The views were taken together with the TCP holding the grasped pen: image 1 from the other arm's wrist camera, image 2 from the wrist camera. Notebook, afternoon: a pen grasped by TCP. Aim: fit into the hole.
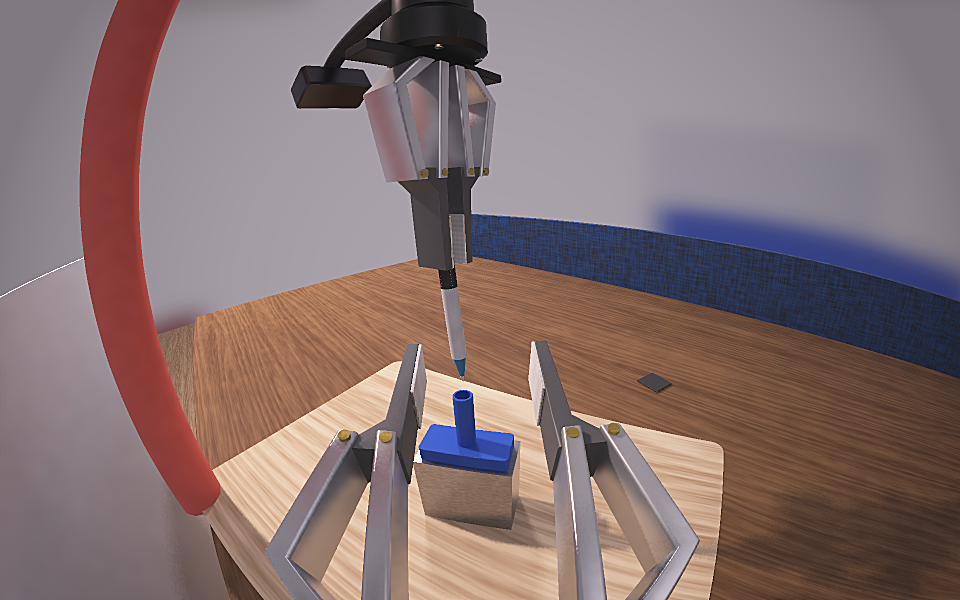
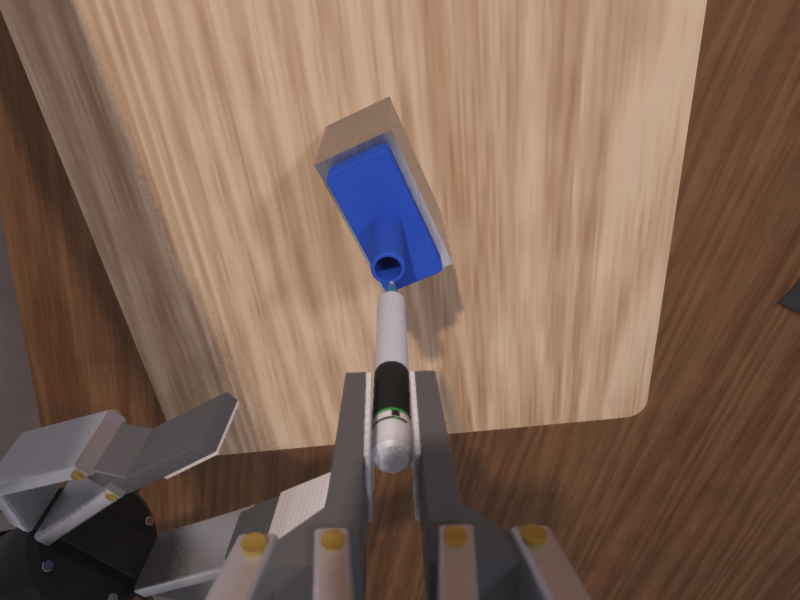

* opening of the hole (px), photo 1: (462, 395)
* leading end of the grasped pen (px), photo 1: (463, 381)
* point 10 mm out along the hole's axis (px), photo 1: (461, 383)
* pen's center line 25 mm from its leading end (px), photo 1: (458, 348)
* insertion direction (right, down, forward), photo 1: [0.04, 0.94, 0.33]
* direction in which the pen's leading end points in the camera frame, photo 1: [0.11, 0.95, 0.29]
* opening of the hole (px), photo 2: (388, 268)
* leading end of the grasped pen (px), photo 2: (391, 281)
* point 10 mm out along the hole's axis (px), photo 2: (388, 280)
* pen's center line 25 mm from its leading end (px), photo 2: (391, 310)
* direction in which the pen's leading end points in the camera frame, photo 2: [-0.01, -0.45, 0.89]
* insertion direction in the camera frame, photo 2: [-0.02, -0.51, 0.86]
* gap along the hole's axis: 11 mm
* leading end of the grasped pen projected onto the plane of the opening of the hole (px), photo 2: (391, 269)
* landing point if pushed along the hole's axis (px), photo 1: (464, 394)
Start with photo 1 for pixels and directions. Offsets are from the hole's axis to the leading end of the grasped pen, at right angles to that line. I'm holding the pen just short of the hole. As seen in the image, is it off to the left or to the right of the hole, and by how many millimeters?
To the right, 1 mm
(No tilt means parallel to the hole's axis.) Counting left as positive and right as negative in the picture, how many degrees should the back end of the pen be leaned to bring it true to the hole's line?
-4°
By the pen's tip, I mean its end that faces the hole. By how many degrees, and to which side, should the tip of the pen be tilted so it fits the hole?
4° to the left
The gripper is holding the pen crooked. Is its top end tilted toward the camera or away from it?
away
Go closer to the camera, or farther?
Closer.
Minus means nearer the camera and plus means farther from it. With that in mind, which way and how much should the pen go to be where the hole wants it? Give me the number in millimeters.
-1 mm
